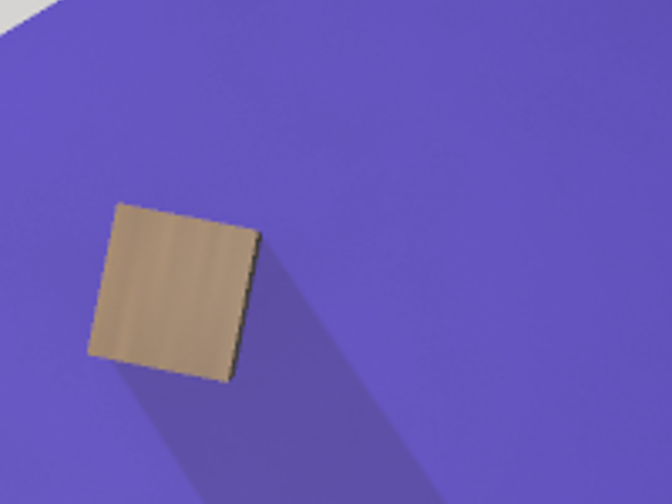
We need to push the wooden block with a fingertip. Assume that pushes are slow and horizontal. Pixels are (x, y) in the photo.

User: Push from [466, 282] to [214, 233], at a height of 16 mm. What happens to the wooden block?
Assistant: It slides, and turns counterclockwise by about 40° (seen from above).
